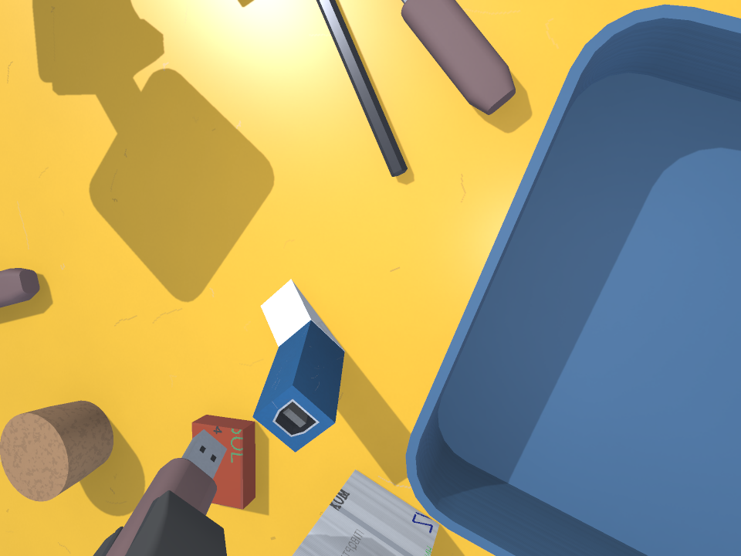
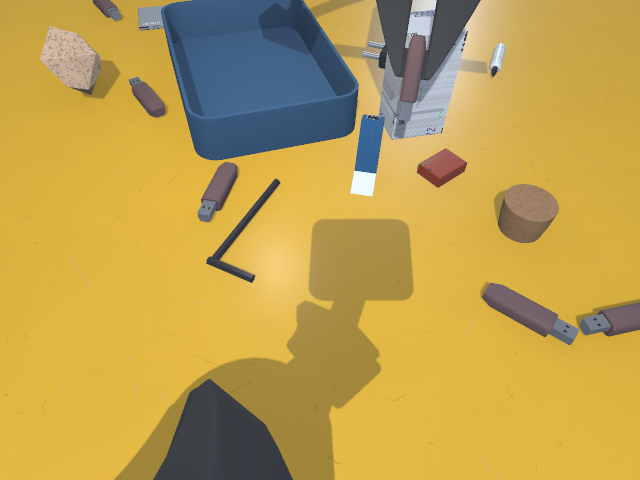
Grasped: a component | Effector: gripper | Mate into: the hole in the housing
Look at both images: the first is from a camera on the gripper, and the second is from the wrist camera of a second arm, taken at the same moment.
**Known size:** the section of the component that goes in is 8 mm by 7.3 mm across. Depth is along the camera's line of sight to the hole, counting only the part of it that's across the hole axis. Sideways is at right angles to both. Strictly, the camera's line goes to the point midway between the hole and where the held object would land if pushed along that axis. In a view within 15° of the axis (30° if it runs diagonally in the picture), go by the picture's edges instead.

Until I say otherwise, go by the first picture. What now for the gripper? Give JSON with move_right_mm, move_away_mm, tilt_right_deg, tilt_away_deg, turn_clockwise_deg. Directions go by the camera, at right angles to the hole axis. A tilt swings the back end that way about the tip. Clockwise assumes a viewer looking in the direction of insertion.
{"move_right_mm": 18.8, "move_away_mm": -13.1, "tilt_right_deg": 2, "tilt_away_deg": 1, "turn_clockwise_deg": 0}
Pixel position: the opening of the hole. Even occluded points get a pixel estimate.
[293, 420]
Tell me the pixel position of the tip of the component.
[206, 445]
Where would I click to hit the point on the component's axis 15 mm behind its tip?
[183, 489]
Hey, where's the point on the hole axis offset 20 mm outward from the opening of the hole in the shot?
[279, 478]
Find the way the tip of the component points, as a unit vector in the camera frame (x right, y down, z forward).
[0.05, -0.37, 0.93]
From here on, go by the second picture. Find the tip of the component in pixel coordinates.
[404, 119]
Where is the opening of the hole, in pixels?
[373, 117]
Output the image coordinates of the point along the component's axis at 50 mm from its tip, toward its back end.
[419, 35]
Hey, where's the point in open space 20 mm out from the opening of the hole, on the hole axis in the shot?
[377, 87]
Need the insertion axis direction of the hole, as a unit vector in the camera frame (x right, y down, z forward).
[-0.10, 0.90, 0.43]
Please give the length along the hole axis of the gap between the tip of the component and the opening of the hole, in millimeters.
4 mm
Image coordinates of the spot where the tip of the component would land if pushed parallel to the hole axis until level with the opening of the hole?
[403, 125]
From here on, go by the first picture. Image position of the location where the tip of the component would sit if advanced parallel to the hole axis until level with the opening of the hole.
[211, 435]
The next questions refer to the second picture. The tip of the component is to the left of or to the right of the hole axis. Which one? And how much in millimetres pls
Right, 20 mm
